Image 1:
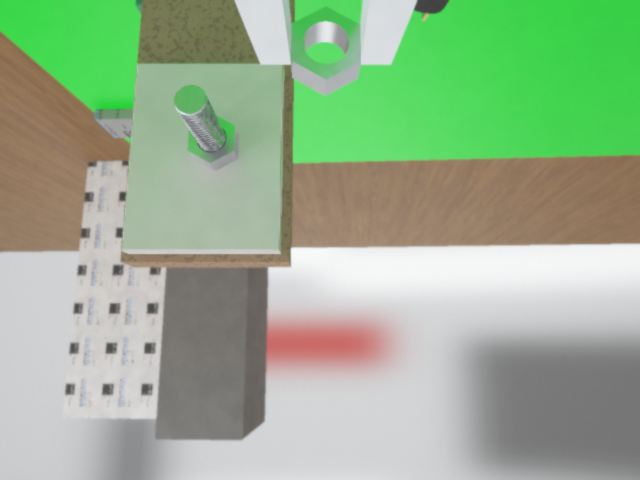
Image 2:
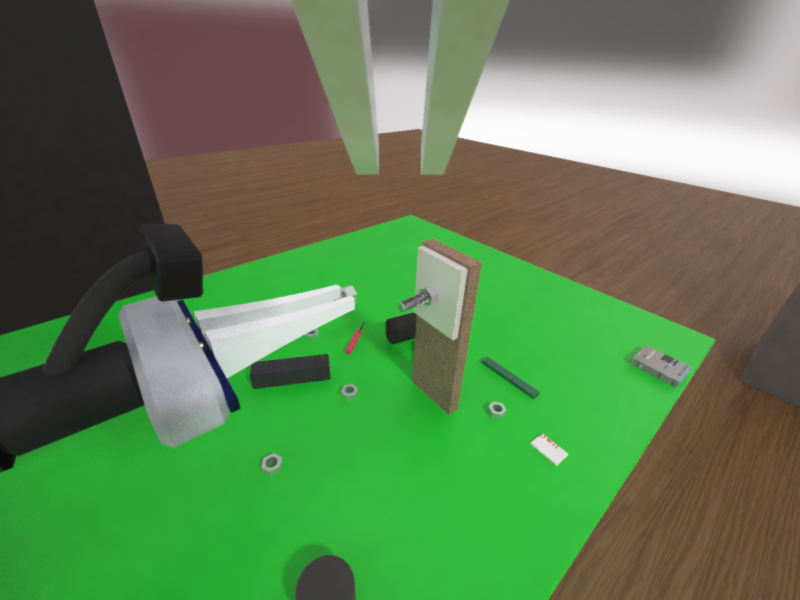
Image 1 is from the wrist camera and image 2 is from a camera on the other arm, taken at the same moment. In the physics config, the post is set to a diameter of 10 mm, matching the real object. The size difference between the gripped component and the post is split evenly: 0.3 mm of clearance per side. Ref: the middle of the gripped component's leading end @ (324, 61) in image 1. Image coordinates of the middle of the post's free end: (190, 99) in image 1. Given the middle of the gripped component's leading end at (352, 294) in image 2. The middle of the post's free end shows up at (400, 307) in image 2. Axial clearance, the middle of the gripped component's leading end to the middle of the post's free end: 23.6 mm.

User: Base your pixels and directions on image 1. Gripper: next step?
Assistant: Tilt the gripped component's tail end 2 deg farther from the camera, pivoting on its leading end. Shift the gripped component 37.4 mm left and 12.6 mm farther from the camera. Then push it straight on.
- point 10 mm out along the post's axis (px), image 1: (180, 82)
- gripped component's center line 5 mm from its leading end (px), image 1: (325, 50)
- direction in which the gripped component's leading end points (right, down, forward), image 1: [-0.03, 0.18, 0.98]
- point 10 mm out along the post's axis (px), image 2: (391, 311)
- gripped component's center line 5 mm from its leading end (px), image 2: (347, 295)
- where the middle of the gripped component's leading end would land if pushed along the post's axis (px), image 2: (374, 286)
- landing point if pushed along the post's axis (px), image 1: (325, 104)
